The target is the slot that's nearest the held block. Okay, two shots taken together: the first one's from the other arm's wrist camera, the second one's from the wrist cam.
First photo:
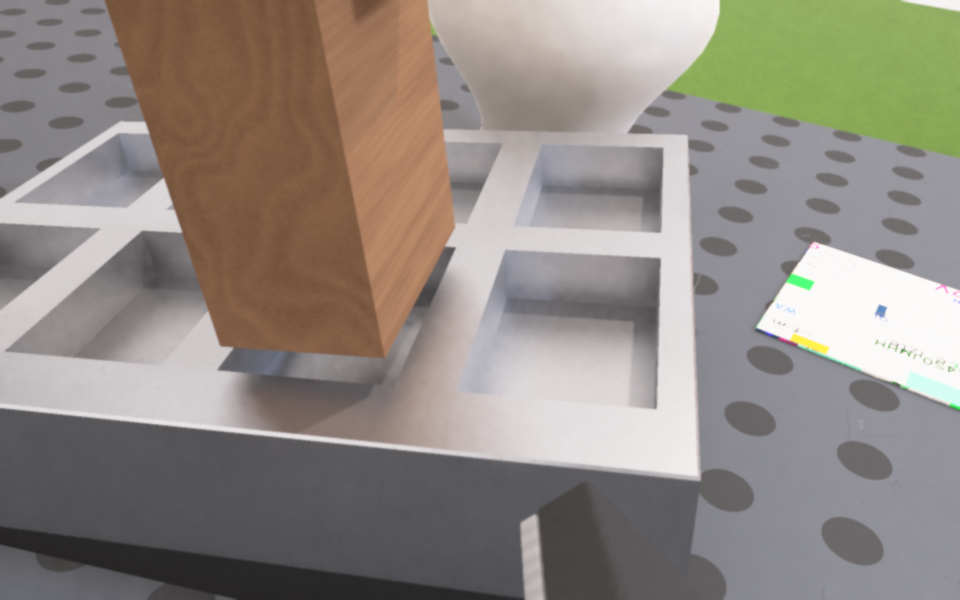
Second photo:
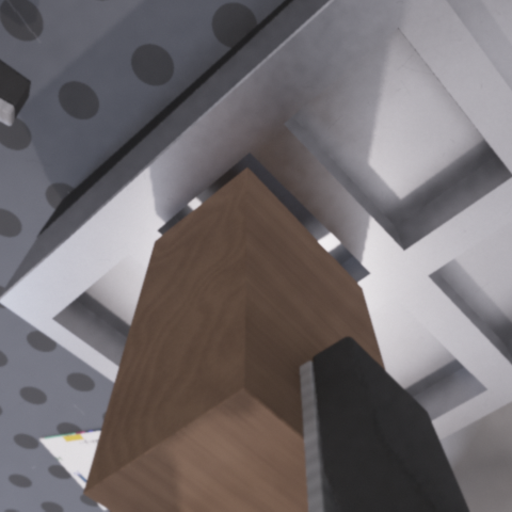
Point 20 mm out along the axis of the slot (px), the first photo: (333, 213)
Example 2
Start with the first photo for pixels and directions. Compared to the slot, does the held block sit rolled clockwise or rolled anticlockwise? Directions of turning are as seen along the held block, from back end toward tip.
Clockwise
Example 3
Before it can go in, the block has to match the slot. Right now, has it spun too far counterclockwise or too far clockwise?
clockwise
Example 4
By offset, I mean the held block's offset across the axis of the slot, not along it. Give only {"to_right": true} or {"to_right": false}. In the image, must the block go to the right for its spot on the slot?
{"to_right": false}
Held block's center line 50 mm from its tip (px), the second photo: (265, 413)
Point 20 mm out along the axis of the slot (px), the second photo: (265, 299)
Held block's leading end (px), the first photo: (349, 281)
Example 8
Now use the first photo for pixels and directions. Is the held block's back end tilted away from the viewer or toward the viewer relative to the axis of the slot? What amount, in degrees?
Away, 1°
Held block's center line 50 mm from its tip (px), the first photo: (293, 23)
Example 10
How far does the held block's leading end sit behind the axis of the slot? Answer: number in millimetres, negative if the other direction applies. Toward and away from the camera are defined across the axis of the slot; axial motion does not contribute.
-1.0
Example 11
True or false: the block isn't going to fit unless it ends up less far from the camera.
False
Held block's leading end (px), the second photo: (261, 264)
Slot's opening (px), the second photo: (266, 252)
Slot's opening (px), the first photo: (348, 302)
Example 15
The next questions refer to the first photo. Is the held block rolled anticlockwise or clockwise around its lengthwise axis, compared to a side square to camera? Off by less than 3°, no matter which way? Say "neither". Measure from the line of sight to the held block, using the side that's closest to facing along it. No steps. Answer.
Clockwise
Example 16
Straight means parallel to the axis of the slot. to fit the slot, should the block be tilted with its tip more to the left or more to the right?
left
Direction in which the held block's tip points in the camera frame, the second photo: [-0.03, -0.46, 0.89]
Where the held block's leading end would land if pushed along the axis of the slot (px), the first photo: (352, 304)
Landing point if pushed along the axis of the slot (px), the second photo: (261, 253)
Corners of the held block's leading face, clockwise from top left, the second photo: (154, 240), (247, 166), (362, 287), (273, 347)
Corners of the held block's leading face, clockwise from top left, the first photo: (322, 224), (455, 227), (385, 359), (220, 347)
